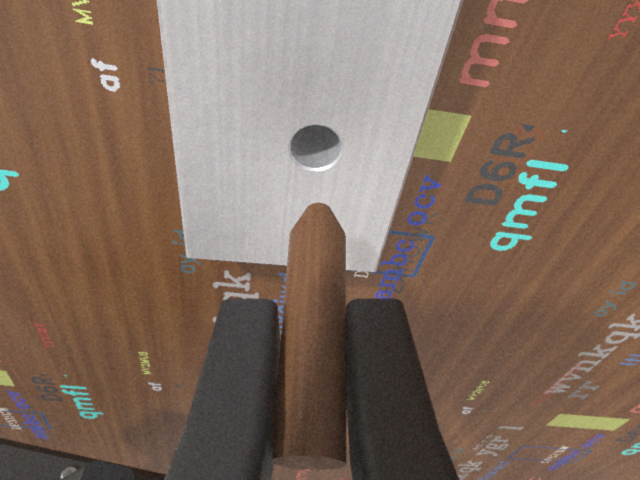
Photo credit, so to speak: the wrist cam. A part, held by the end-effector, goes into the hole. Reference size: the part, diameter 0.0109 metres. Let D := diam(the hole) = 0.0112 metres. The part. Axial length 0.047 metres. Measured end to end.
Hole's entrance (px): [315, 148]
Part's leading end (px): [318, 210]
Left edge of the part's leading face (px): [306, 210]
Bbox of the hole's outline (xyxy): [290, 126, 340, 169]
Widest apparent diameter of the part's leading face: 25 px
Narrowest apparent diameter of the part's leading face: 16 px
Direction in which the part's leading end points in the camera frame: [0.04, -0.82, 0.58]
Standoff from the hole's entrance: 15.4 mm
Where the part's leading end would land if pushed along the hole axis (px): [318, 165]
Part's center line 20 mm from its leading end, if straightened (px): [319, 287]

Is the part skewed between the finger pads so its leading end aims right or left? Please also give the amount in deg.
2° right

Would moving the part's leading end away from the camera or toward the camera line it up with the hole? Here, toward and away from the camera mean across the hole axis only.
Toward

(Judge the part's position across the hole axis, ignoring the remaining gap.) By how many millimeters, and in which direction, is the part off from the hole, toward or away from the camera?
4.5 mm away from the camera

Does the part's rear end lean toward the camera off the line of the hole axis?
No

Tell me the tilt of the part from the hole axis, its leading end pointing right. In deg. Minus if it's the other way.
2

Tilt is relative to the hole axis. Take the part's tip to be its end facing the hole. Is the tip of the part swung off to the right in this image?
Yes.
